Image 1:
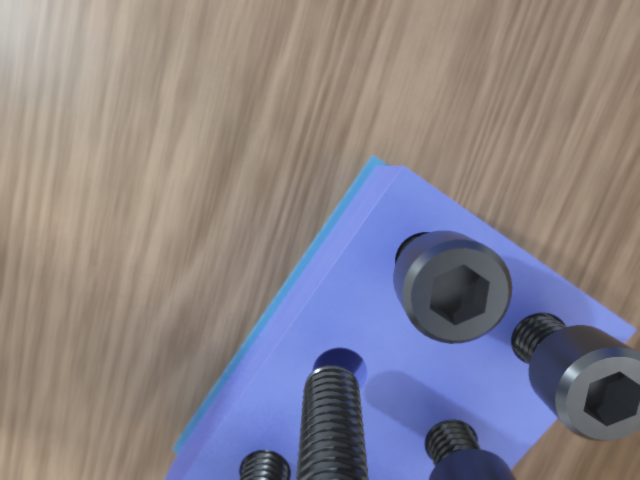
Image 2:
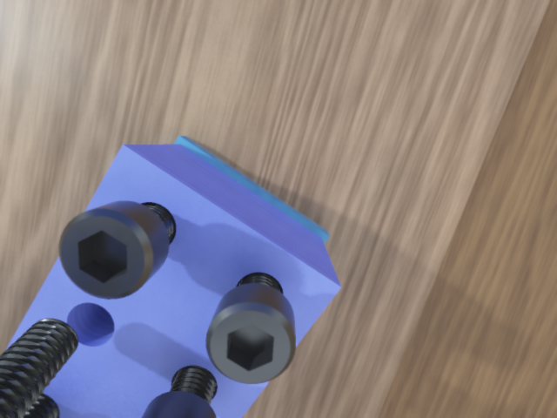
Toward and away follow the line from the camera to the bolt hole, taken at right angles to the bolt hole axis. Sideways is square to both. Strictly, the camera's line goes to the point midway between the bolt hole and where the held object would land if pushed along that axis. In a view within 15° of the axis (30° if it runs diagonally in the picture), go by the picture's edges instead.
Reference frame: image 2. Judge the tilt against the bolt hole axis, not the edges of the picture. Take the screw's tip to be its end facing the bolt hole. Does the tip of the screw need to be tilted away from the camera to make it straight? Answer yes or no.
yes
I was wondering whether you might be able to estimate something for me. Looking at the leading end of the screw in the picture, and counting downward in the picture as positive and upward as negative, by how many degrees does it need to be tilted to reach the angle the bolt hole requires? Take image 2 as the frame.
+6°
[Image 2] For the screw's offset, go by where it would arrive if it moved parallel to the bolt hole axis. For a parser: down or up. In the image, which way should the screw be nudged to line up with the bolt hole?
down
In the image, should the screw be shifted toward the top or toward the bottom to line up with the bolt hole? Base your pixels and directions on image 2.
Toward the bottom
